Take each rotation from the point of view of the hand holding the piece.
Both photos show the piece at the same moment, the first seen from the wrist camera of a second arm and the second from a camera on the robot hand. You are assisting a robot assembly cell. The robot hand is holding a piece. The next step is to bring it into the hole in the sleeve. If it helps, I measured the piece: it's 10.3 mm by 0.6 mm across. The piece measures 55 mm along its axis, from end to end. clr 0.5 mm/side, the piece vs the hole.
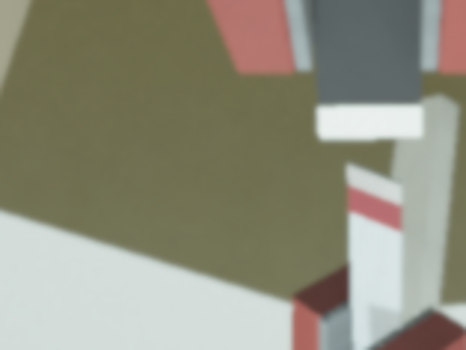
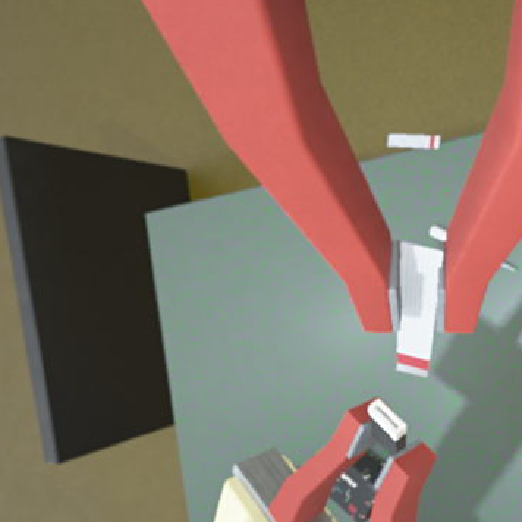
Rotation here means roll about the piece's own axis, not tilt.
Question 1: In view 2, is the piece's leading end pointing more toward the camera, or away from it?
Away
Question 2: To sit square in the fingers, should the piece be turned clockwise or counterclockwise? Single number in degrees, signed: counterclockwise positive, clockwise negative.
14
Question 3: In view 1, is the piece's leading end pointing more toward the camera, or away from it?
Toward
